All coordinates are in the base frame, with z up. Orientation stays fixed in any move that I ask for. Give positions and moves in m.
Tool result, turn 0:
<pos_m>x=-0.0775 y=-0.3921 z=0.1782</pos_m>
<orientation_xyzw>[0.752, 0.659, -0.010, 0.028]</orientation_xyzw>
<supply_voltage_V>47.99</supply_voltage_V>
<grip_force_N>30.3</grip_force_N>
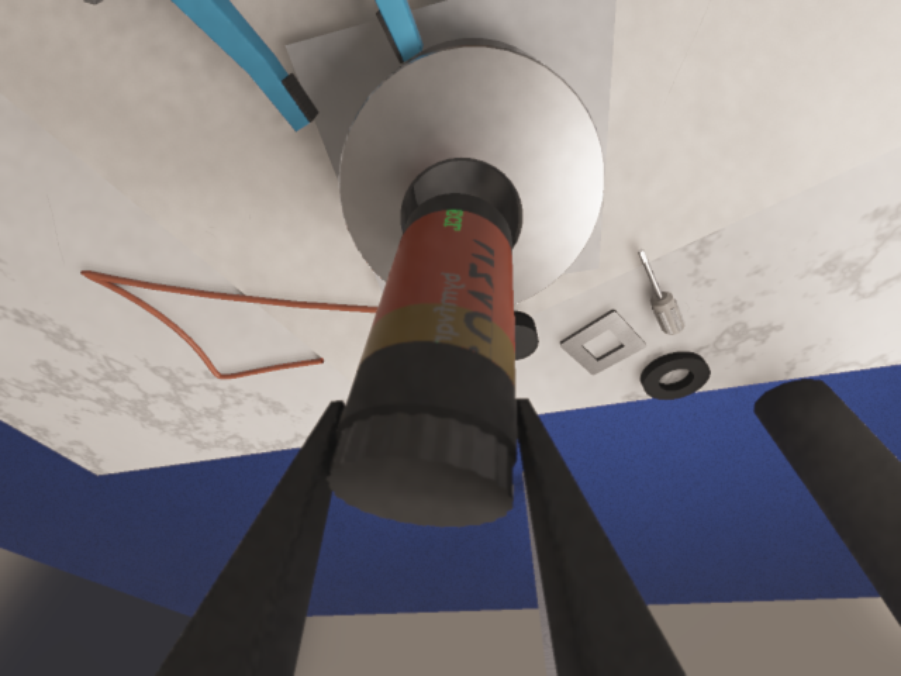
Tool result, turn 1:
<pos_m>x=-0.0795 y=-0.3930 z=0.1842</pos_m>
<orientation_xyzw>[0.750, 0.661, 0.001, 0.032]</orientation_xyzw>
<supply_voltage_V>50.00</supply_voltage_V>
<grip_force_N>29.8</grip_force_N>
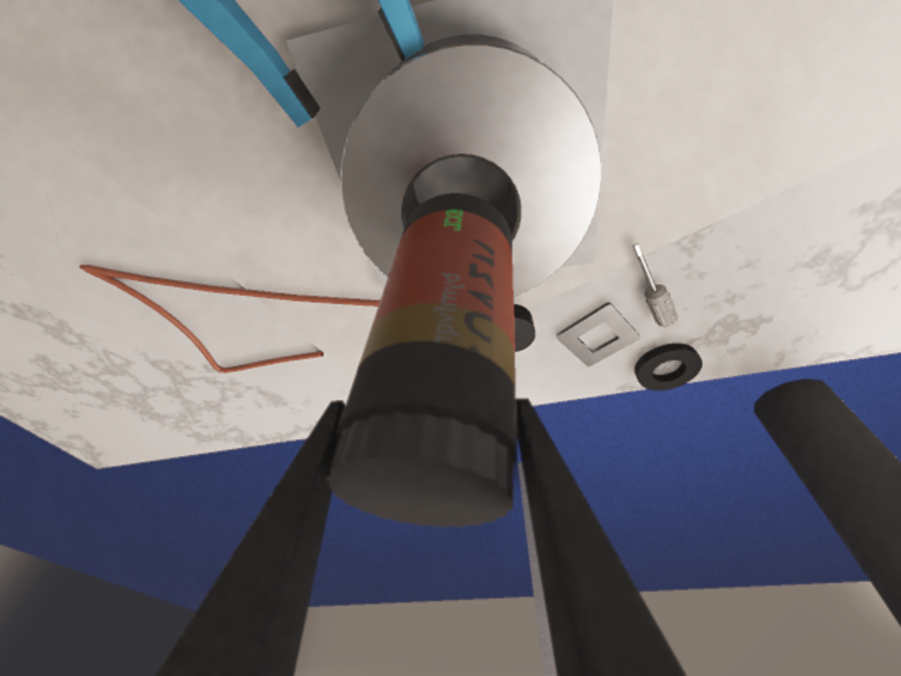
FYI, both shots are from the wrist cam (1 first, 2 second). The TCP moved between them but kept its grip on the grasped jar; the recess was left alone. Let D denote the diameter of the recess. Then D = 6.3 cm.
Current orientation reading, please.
[0.750, 0.661, 0.001, 0.032]

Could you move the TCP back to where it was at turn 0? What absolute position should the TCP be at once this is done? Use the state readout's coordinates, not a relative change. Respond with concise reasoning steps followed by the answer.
Now at x=-0.0795 y=-0.3930 z=0.1842
Move by x=0.0020 y=0.0009 z=-0.0060
x: -0.0795 + 0.0020 = -0.0775
y: -0.3930 + 0.0009 = -0.3921
z: 0.1842 - 0.0060 = 0.1782
Final answer: x=-0.0775 y=-0.3921 z=0.1782
